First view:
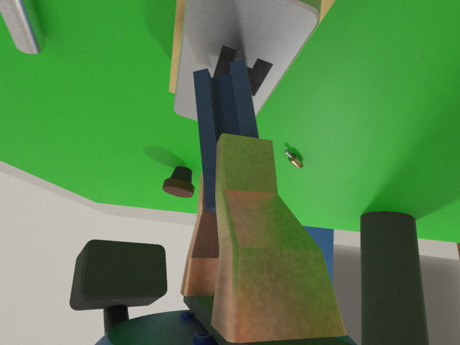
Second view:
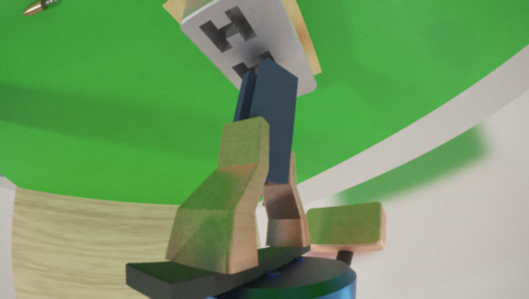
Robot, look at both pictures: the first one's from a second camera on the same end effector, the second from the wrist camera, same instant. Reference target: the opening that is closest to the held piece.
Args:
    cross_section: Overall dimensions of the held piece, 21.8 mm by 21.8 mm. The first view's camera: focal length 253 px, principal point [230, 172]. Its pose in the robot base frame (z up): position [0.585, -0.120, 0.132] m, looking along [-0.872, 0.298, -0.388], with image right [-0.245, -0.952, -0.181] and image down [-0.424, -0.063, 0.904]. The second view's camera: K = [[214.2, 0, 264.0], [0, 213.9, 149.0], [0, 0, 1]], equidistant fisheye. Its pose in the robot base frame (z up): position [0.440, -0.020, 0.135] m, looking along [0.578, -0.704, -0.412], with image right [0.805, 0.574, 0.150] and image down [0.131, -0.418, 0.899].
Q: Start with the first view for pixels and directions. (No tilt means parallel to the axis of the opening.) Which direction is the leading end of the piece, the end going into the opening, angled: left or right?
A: left
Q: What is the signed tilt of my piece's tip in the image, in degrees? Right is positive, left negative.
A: -18°
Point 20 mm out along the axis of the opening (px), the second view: [263, 97]
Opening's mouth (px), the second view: [258, 71]
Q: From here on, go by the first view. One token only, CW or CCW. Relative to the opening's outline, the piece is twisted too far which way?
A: CCW
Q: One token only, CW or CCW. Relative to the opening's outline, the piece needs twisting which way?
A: CW
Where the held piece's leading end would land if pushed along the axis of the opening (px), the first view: [227, 69]
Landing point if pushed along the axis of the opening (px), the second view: [268, 66]
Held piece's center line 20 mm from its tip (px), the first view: [229, 121]
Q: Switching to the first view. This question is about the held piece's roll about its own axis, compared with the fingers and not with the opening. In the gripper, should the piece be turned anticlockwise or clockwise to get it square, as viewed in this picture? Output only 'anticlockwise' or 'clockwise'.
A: clockwise
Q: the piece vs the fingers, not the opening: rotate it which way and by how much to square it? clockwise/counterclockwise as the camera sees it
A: clockwise, 27°
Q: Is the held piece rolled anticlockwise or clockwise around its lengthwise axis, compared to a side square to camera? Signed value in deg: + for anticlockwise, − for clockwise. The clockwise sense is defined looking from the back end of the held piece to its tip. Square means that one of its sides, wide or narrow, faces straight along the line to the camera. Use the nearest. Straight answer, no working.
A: 7
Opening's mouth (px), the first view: [240, 73]
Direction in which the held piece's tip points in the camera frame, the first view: [-0.12, -0.94, 0.31]
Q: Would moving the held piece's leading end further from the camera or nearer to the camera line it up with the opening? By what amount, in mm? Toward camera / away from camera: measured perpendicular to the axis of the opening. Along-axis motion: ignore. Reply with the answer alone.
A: 0 mm
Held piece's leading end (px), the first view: [224, 82]
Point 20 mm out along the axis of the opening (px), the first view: [232, 108]
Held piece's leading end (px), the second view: [270, 76]
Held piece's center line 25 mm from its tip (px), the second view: [263, 115]
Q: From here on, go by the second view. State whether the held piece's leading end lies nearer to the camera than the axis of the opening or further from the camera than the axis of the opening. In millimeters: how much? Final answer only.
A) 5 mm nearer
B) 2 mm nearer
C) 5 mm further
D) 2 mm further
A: B
